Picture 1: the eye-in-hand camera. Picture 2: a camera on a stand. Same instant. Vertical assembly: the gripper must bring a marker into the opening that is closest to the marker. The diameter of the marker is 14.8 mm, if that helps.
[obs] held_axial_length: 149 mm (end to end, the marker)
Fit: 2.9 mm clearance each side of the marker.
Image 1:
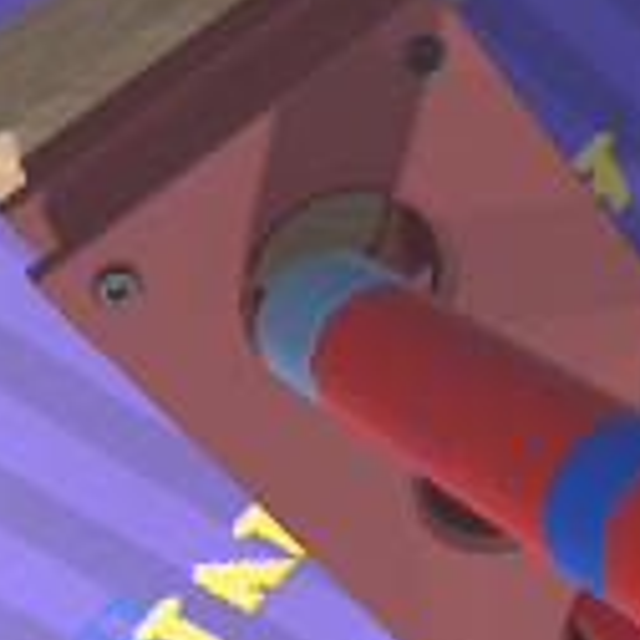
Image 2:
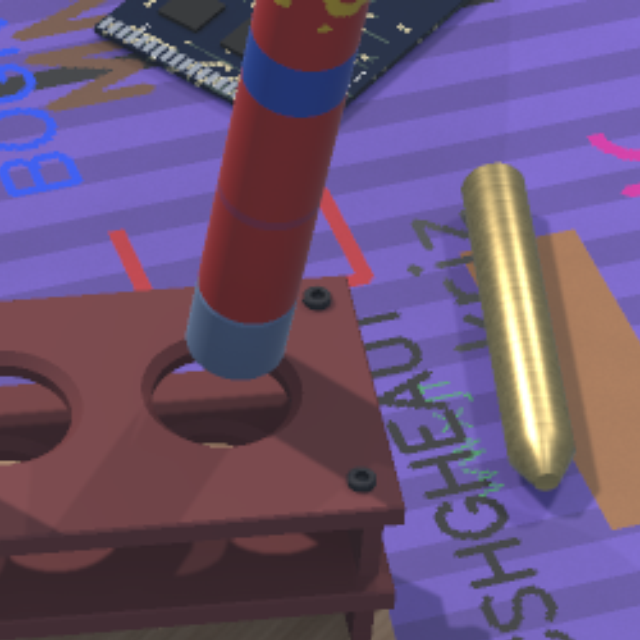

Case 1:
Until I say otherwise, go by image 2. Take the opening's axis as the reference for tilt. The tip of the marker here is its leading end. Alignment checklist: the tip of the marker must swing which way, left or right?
right
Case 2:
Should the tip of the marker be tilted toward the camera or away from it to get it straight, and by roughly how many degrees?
Toward the camera, 10°
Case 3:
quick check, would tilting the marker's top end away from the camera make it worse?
no
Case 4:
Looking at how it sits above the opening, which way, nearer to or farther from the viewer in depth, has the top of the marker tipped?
Toward the viewer
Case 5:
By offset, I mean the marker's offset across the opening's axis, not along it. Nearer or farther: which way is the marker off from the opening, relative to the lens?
Farther
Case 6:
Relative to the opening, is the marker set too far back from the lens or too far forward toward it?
Too far back from the lens, 5 mm.
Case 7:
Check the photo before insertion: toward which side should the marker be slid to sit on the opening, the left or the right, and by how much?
The left, 1 mm
